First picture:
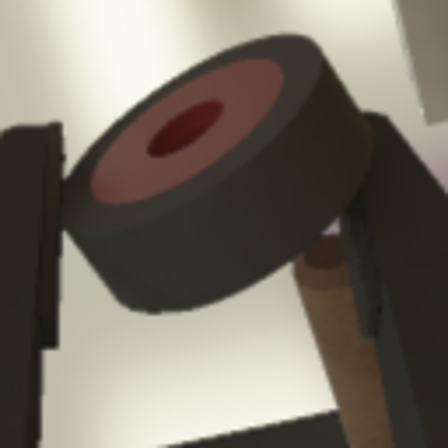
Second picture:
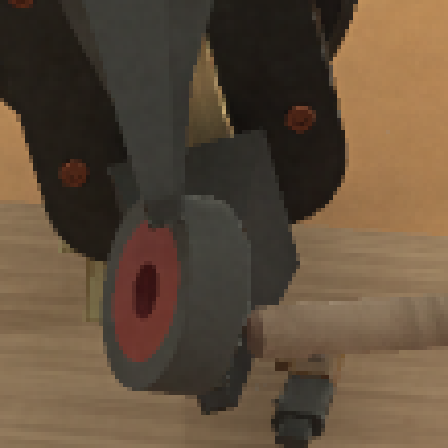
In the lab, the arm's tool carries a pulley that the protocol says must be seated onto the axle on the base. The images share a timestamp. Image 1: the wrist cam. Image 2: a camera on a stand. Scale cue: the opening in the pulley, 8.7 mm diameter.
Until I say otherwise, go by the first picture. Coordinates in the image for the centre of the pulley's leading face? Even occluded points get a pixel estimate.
(240, 209)
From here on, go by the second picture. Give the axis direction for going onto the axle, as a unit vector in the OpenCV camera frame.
[0.98, -0.06, 0.21]
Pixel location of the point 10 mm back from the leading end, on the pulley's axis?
(147, 290)
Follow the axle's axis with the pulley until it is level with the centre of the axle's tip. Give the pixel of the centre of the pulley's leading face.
(251, 295)
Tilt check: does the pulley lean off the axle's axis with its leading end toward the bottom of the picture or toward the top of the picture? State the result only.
down
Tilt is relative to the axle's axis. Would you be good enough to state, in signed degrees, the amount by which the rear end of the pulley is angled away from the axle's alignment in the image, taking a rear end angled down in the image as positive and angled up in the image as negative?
-10°
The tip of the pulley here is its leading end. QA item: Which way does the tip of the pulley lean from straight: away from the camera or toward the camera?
The tip leans 15° away from the camera.
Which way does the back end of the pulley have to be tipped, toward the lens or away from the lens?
Away from the lens
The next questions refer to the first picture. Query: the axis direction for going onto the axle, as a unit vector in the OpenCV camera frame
[0.31, 0.83, 0.46]
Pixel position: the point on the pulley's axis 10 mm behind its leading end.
(186, 130)
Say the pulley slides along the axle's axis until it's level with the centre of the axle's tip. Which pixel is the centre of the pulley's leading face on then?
(258, 261)
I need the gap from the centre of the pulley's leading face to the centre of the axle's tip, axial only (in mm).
6.8 mm
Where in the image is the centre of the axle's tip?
(328, 251)
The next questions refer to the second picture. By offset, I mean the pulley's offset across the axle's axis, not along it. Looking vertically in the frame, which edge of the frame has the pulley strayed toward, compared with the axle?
The top edge
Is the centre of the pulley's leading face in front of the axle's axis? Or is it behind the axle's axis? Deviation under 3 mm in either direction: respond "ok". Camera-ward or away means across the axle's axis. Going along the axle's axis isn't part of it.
in front
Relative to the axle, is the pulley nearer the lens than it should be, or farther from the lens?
Nearer
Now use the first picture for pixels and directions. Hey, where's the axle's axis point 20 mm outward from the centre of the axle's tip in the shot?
(278, 88)
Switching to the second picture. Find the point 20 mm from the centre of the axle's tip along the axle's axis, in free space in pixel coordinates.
(118, 343)
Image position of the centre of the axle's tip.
(249, 334)
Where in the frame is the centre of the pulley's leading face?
(207, 298)
